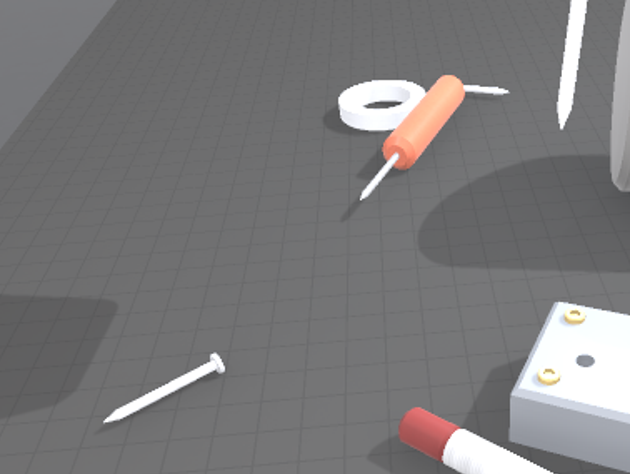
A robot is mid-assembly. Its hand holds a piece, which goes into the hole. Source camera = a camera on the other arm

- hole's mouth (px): (585, 360)
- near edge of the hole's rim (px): (584, 367)
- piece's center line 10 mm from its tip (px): (571, 56)
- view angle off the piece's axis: 66 degrees
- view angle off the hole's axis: 49 degrees
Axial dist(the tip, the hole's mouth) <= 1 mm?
no
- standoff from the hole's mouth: 44.6 mm
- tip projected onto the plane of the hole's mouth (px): (545, 360)
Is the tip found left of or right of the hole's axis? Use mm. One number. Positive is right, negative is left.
-7.4
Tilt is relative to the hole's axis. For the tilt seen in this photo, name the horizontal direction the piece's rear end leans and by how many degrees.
Right, 4°
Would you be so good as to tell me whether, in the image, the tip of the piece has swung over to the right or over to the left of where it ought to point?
It has swung 4° over to the left.
